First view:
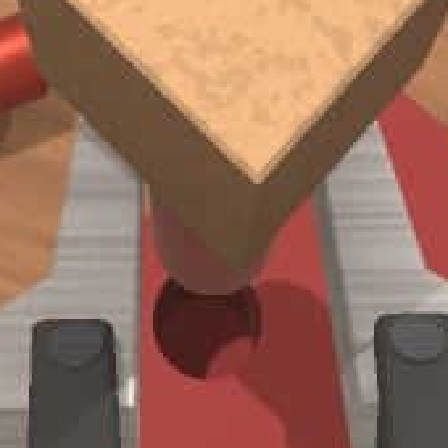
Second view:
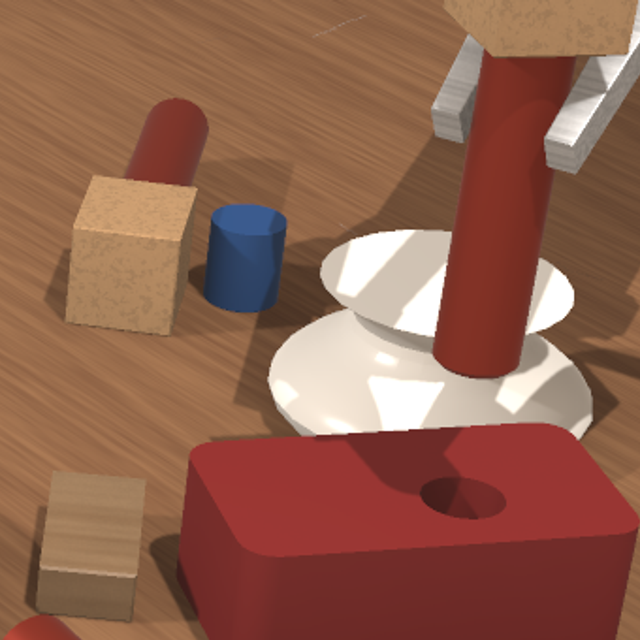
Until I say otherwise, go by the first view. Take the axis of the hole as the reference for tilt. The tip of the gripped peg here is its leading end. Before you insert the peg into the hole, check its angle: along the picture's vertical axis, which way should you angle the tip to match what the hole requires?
Down

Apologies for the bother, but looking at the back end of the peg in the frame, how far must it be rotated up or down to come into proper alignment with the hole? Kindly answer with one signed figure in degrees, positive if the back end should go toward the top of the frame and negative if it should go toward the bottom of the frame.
+2°

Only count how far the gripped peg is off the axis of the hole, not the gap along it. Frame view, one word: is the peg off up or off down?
up

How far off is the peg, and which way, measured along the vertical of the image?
5.4 mm toward the top

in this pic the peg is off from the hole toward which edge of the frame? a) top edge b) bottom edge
a
